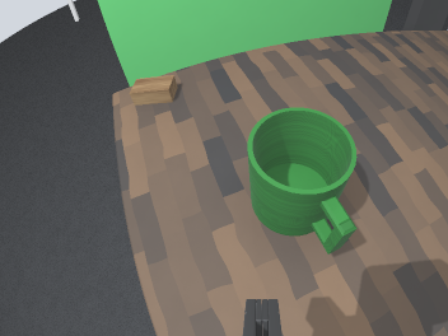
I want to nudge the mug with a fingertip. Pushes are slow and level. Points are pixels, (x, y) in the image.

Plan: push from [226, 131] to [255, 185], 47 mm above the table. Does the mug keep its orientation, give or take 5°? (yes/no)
no
